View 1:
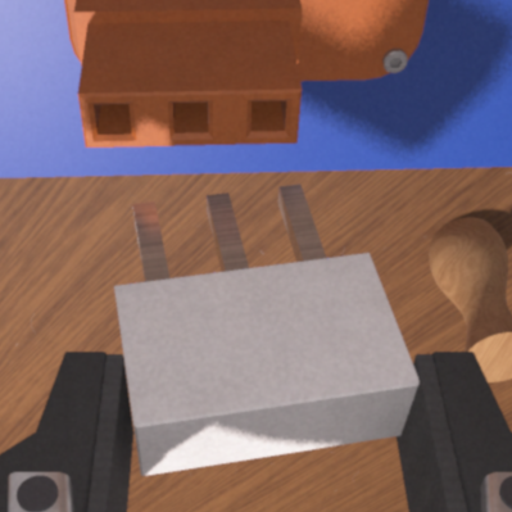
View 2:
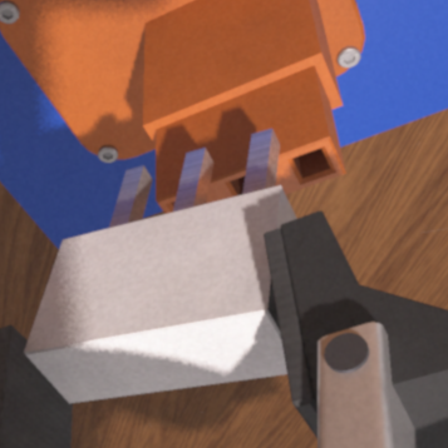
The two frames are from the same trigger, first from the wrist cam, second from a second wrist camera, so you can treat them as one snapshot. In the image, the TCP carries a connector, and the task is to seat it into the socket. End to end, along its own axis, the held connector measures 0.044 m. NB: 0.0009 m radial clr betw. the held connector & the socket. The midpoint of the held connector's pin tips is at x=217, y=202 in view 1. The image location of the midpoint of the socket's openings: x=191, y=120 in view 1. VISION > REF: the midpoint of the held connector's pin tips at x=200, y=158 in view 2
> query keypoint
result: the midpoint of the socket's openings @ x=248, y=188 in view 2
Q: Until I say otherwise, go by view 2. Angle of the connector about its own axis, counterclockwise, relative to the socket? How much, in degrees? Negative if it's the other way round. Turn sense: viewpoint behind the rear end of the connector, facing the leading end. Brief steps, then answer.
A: Across its leading end, its midline runs from x=130, y=177 to x=276, y=136
Matched to the socket, that would run from x=130, y=177 to x=276, y=136
So it's rolled about 0°
=> 0
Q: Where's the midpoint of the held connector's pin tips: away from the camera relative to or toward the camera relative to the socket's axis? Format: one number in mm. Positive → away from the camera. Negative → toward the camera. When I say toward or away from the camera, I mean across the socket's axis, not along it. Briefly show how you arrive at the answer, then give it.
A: View 2: leading end at x=200, y=158, socket at x=248, y=188
View 1: leading end at x=217, y=202, socket at x=191, y=120
Let g be the gap along the axis, d the offset away from view 2's camera, and s the offset to the right in view 2
s ≈ -8.2 mm
In view 2 it looks -6.3 mm out along the axis: 0.68 g + 0.73 d + 0.03 s = -6.3
In view 1 it looks 12.9 mm out along the axis: 0.55 g - 0.79 d - 0.27 s = 12.9
Solving: g = 3.2 mm, d = -11.3 mm
=> -11.3
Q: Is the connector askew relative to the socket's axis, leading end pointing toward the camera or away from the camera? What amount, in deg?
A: Away, 2 degrees
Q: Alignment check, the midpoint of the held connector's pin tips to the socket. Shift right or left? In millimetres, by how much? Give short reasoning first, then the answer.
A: Leading end at x=200, y=158, socket at x=248, y=188
Gap along the axis ≈ 3.2 mm
Pushed straight in, it lands at x=199, y=146
Its miss has a component of 45.9 px left
Scale that way ≈ 5.63 px/mm
Offset = 45.9 / 5.63 = 8.2 mm
=> Right, 8.2 mm
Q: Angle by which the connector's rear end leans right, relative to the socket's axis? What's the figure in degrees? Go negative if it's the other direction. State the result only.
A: -9
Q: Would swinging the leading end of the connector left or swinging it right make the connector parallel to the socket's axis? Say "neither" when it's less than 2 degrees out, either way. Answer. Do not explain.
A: Left
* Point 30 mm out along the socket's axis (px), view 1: x=193, y=251
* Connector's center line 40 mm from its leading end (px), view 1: x=269, y=404
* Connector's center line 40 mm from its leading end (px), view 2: x=162, y=338
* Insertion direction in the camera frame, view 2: [0.04, -0.75, 0.66]
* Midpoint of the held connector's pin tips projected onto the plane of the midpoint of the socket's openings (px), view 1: x=216, y=190
